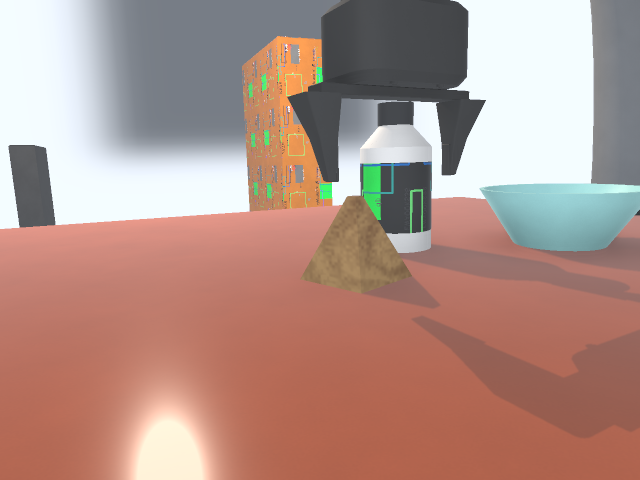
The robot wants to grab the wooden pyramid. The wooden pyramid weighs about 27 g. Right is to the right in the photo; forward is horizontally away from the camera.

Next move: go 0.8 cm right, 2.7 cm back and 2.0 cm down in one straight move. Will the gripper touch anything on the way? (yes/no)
no
